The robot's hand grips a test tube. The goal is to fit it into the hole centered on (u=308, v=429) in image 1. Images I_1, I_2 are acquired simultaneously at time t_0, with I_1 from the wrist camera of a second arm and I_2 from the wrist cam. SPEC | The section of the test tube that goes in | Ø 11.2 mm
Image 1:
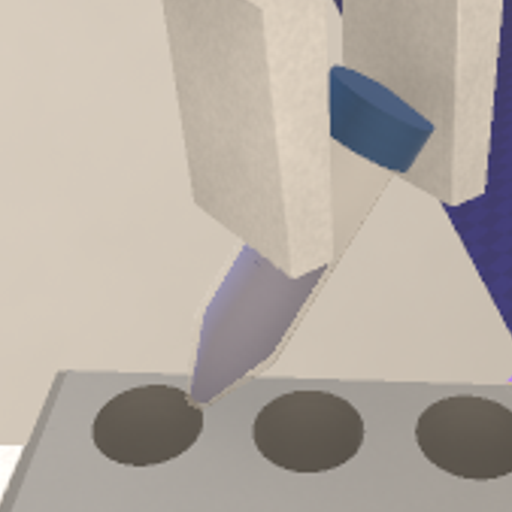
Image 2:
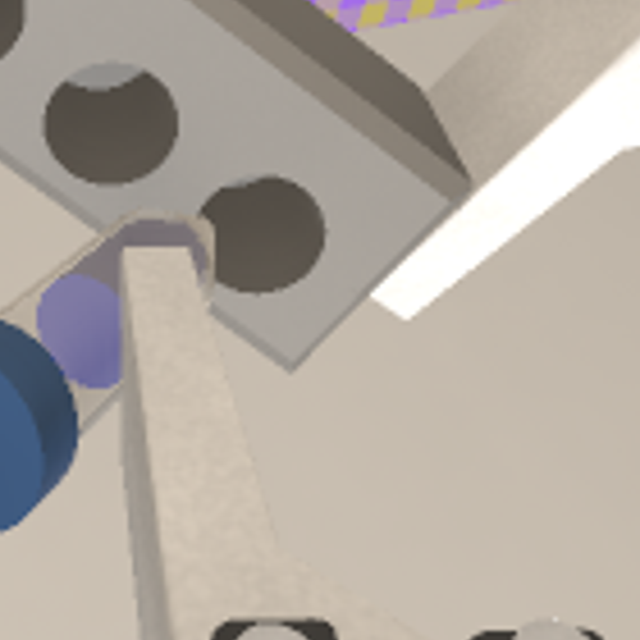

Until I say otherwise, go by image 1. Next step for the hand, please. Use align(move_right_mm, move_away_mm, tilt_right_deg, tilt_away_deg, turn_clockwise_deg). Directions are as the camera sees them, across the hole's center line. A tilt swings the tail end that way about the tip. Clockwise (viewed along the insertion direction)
align(13.2, -4.8, -31, -8, 0)
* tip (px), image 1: [195, 401]
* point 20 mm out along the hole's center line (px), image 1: [306, 290]
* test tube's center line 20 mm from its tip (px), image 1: [277, 268]
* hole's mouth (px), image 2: [111, 124]
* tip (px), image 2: [200, 230]
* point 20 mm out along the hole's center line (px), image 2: [128, 246]
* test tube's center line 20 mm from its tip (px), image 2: [109, 311]
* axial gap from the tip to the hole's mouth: 0.9 mm
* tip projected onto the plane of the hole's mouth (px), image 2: [199, 225]
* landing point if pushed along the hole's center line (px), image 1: [196, 407]
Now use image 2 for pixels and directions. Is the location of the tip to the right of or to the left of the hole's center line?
right
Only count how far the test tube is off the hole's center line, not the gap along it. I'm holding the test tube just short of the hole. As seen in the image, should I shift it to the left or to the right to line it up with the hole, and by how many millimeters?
To the left, 6.7 mm
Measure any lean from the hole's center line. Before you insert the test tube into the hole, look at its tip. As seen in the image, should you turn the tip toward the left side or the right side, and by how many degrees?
The left side, 28 degrees
